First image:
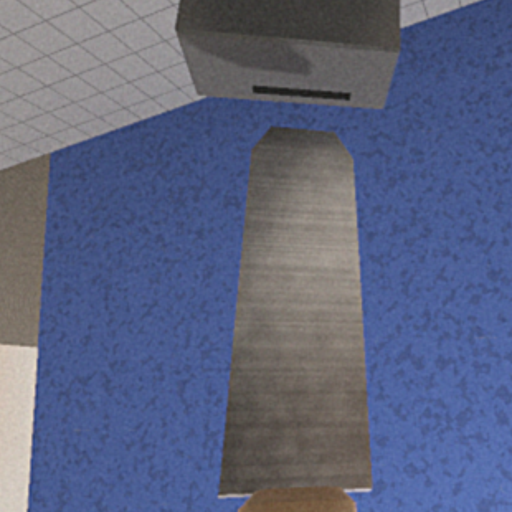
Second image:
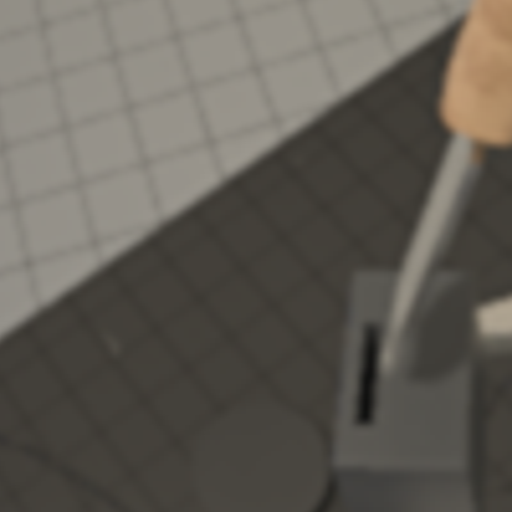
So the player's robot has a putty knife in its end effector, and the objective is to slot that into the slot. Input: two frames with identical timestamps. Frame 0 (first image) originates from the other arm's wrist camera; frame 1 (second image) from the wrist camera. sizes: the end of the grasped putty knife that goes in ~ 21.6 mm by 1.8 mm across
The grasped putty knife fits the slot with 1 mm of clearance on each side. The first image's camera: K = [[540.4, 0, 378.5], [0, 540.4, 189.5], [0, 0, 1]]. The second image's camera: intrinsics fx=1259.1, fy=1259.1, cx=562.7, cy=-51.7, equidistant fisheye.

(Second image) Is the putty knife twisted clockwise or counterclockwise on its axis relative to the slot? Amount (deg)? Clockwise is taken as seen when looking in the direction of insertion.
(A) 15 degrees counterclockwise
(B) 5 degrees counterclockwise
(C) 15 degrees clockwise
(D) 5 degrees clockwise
D
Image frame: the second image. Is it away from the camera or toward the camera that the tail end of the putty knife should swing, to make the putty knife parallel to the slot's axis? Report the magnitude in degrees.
Away, 7 degrees
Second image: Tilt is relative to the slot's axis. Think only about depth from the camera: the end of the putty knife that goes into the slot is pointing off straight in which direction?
Away from the camera
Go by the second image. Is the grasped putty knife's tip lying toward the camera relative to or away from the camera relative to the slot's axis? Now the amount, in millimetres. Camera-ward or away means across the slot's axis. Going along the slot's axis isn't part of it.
Toward, 2.5 mm
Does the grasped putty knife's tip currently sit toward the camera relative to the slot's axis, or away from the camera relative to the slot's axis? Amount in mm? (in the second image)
Toward, 2.5 mm
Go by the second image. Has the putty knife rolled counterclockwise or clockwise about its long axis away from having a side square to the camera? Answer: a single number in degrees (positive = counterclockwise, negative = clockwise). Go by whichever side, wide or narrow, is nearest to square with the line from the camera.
9
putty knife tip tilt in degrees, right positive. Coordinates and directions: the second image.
-16
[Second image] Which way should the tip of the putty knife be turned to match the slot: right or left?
Right
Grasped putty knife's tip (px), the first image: (303, 130)
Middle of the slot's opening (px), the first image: (301, 93)
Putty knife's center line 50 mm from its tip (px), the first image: (299, 345)
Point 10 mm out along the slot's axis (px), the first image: (299, 130)
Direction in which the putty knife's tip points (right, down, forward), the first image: [-0.07, -0.78, 0.62]
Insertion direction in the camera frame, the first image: [0.01, -0.93, 0.36]
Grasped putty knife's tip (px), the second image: (389, 343)
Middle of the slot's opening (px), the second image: (368, 372)
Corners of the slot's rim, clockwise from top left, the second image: (364, 323), (383, 323), (373, 424), (354, 424)
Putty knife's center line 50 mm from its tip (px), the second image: (449, 192)
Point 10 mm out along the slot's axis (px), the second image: (362, 346)
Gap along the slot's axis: 12.8 mm
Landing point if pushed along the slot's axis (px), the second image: (396, 377)
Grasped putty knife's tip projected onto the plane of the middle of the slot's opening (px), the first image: (306, 80)
